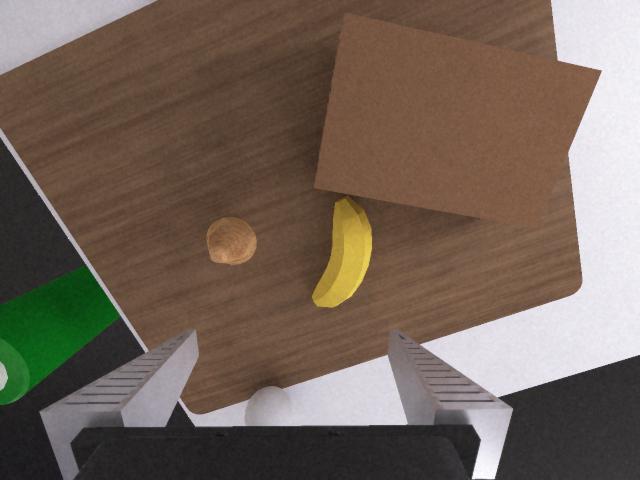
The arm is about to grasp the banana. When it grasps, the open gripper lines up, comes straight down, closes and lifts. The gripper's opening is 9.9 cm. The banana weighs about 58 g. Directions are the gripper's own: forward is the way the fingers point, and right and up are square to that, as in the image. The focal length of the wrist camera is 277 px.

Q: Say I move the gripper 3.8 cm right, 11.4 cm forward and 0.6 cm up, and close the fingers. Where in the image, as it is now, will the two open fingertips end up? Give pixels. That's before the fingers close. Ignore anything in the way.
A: [290, 255] and [398, 256]

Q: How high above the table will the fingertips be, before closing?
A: 0.4 cm

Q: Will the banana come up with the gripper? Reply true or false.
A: true
